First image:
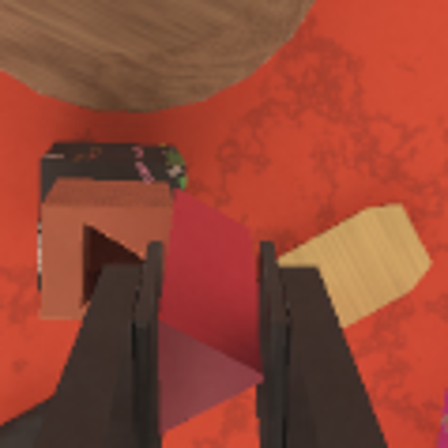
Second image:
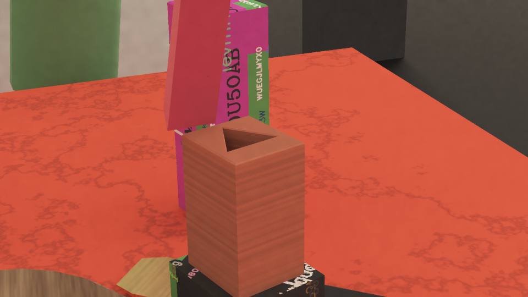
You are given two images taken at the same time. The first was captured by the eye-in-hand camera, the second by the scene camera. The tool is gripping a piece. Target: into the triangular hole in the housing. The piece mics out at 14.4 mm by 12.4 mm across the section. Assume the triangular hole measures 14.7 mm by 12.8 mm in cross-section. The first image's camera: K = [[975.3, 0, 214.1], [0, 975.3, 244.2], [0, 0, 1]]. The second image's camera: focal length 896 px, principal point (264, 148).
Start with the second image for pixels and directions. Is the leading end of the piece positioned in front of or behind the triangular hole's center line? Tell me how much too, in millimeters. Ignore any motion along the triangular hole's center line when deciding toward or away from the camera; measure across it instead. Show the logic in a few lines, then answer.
The second image: tip at (182, 120), triangular hole at (242, 137)
The first image: tip at (200, 228), triangular hole at (107, 265)
Let g be the gap along the axis, d the offset away from the second image's camera, and s the offset to the right in the second image
s ≈ -14.4 mm
In the second image it looks 4.6 mm out along the axis: 0.92 g + 0.39 d + 0.01 s = 4.6
In the first image it looks 15.0 mm across the axis (right is positive): 0.87 d - 0.49 s = 15.0
Solving: g = 1.3 mm, d = 9.1 mm
Answer: Behind, 9.1 mm
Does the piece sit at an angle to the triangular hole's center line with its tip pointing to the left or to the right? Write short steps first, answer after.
Tip at (182, 120)
20 mm back along its center line: (190, 42)
If it were straight, that would be at (178, 42)
The difference has a component of 12.5 px to the right
At about 4.23 px/mm, that's 12.5 / 4.23 = 3.0 mm
Its back end leans asin(3.0 / 20) = 9° that way, so its tip points to the left
Answer: Left
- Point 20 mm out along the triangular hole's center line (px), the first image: (105, 293)
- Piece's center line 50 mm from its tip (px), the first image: (196, 349)
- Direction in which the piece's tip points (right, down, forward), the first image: [0.00, -0.31, 0.95]
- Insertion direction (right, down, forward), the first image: [-0.09, -0.19, 0.98]
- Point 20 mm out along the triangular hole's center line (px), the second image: (240, 57)
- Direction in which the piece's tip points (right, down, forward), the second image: [-0.13, 0.91, 0.38]
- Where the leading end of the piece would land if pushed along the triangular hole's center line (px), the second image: (182, 125)
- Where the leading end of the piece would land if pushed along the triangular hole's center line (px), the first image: (200, 227)
